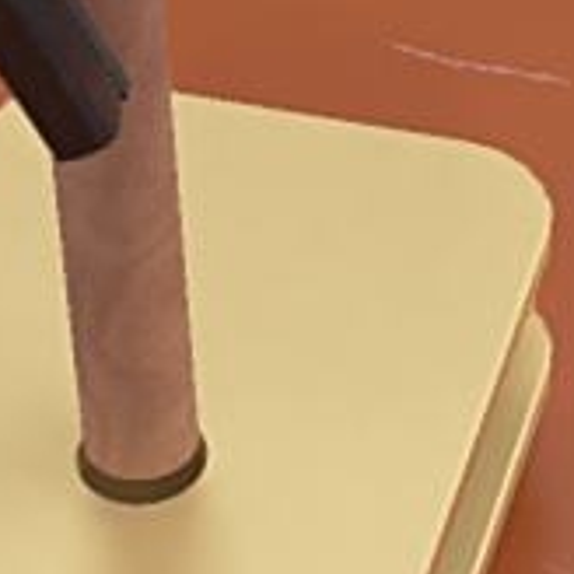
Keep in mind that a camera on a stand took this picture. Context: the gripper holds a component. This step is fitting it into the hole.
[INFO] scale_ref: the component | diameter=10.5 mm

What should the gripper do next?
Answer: It's lined up and straight, so slide it straight in.
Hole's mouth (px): (141, 456)
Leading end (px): (141, 436)
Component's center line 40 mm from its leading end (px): (108, 98)
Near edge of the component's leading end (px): (145, 479)
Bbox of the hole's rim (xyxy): [75, 408, 207, 504]
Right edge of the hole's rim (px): (207, 449)
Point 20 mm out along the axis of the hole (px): (126, 294)
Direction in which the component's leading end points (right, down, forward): [0.06, 0.78, 0.62]
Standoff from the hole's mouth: 2.6 mm
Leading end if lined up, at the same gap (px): (139, 435)
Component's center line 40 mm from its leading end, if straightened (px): (108, 97)
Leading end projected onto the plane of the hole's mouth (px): (142, 457)
